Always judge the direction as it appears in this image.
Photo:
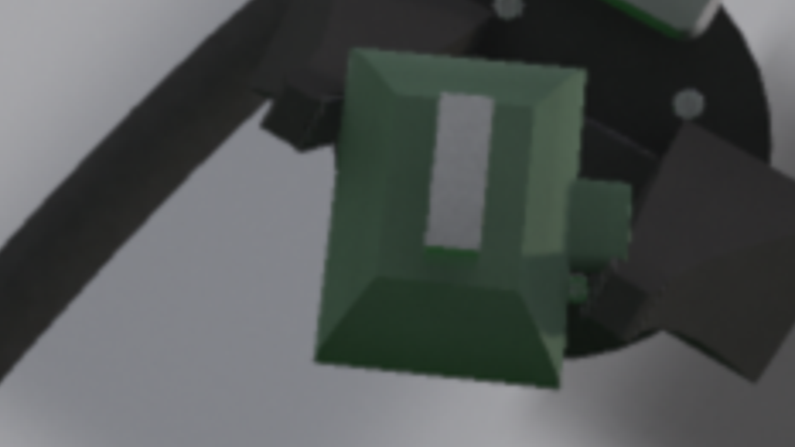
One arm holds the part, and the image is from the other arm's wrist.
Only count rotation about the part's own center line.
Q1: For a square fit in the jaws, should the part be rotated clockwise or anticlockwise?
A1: clockwise
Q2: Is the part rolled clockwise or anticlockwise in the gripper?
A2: anticlockwise
